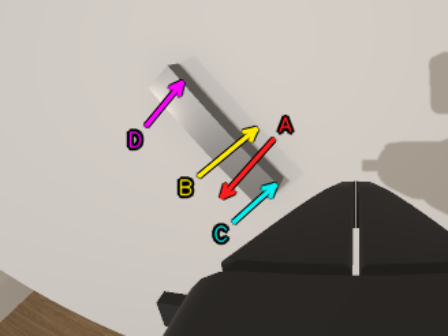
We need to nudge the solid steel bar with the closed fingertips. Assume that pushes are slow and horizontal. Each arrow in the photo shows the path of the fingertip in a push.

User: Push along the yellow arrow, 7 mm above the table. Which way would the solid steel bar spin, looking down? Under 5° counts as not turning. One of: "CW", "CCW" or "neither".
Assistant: CCW
